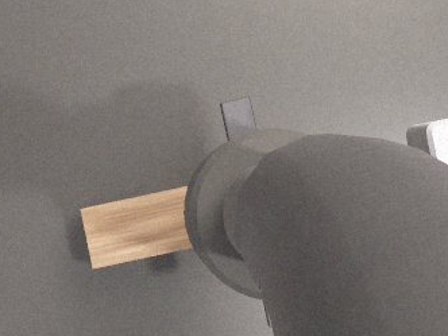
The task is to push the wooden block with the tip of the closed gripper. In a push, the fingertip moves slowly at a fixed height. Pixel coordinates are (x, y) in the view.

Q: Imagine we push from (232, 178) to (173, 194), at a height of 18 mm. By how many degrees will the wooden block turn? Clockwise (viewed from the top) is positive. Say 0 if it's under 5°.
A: -6

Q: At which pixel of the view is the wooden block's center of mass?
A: (148, 224)

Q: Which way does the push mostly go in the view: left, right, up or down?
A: left
